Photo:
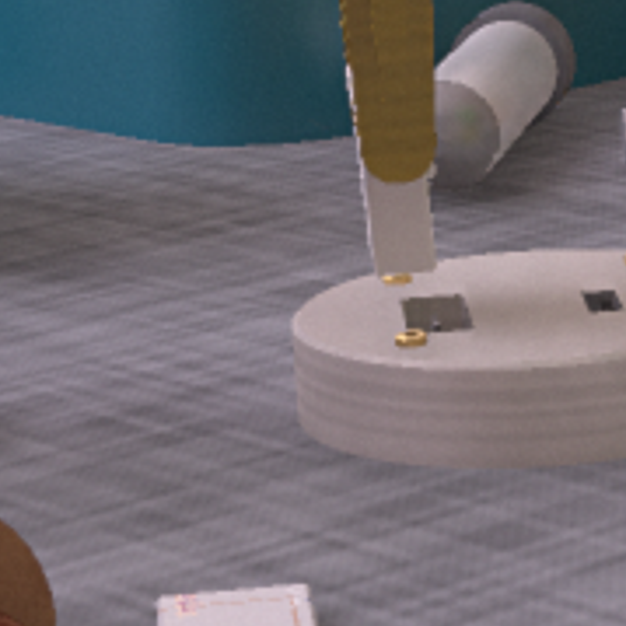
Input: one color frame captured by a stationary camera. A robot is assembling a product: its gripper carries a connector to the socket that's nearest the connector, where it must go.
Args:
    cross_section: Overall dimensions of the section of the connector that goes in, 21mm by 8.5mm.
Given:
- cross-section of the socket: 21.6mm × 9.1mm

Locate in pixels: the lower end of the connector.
(401, 249)
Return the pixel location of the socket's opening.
(436, 313)
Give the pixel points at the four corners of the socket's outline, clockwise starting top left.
(399, 298), (463, 294), (474, 329), (408, 334)
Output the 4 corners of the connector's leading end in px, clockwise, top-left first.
(367, 229), (426, 222), (437, 271), (375, 278)
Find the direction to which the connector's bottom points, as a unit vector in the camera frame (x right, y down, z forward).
[0.11, 0.91, 0.40]
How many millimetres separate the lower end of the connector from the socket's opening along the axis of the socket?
9.4 mm
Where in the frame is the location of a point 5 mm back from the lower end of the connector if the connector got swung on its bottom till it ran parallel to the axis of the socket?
(399, 214)
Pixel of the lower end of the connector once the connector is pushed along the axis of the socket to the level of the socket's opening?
(406, 316)
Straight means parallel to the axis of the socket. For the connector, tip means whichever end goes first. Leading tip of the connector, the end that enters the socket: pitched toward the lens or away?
Away
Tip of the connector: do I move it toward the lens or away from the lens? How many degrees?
Toward the lens, 7°
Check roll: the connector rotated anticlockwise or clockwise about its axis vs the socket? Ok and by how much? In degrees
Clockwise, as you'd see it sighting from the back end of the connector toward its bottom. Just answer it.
0°
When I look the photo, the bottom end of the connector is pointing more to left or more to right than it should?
right
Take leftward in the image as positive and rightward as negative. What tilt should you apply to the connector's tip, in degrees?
2°
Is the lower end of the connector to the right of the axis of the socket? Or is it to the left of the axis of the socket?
left
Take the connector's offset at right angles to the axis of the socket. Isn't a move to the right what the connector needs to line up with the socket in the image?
Yes
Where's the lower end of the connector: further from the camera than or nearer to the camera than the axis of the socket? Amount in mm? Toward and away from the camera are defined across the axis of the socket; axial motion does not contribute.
0.0 mm
